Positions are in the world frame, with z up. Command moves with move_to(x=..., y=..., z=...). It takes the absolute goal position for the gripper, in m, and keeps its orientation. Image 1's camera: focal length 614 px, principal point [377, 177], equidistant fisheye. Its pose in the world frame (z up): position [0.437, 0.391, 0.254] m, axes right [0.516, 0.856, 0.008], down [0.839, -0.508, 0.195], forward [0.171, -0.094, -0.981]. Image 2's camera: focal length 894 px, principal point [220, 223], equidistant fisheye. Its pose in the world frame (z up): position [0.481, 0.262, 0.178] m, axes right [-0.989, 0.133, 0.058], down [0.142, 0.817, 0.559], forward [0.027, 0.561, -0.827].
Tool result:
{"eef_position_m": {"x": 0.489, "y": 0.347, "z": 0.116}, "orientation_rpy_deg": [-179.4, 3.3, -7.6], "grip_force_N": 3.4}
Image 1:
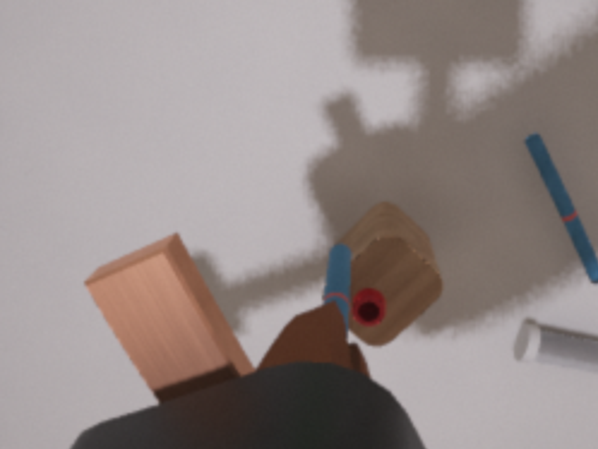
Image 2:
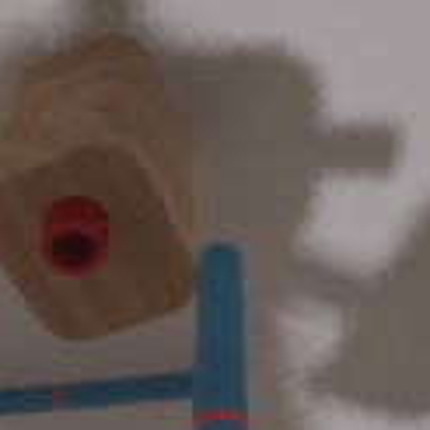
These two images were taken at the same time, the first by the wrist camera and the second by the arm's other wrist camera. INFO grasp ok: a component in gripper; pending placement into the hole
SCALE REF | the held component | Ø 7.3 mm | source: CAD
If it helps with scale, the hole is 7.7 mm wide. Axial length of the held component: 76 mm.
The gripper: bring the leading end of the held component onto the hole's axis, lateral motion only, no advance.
move_to(x=0.513, y=0.343, z=0.116)
